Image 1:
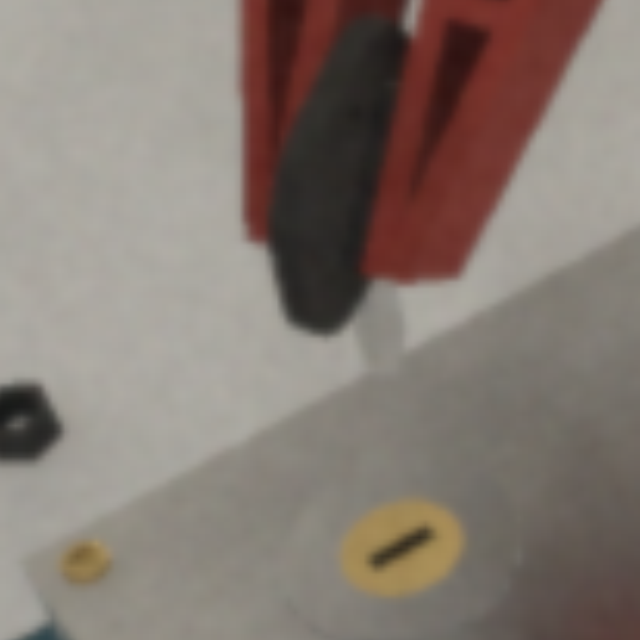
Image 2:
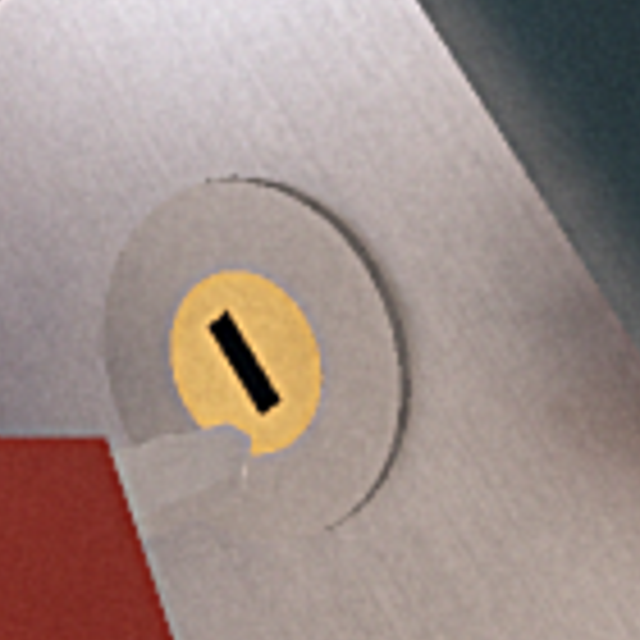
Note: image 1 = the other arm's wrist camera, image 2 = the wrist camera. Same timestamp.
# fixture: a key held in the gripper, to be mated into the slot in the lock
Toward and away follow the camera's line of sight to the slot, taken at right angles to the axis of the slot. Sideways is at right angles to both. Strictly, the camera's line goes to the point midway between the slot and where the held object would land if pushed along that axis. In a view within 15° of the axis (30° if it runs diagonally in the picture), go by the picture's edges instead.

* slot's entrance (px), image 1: (401,547)
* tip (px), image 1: (387,369)
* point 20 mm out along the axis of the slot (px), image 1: (356,419)
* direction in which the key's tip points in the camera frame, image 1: [-0.05, 0.50, 0.86]
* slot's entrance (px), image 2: (244,362)
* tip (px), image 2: (238,442)
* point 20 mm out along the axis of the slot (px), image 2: (57,427)
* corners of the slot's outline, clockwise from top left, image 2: (207,326), (228,309), (282,400), (261,416)
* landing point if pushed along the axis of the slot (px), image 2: (378,389)
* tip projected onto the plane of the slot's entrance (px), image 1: (419,468)
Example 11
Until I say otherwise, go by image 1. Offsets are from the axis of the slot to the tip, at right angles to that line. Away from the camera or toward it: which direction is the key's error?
Away from the camera.
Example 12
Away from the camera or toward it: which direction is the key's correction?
Toward the camera.
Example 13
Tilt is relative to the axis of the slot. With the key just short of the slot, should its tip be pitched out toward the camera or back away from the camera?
Out toward the camera
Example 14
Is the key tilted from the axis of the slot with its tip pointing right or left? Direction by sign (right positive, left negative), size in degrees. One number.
-4
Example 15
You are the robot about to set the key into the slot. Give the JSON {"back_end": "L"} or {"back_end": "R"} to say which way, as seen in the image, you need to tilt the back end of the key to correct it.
{"back_end": "L"}
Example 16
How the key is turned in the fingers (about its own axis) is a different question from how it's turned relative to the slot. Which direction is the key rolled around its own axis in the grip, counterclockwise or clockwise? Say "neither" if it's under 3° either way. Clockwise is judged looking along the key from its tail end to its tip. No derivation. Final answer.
neither
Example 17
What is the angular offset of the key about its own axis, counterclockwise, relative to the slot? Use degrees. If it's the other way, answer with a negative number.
37
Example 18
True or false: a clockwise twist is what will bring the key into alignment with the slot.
True
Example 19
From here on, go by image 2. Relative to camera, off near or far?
Near
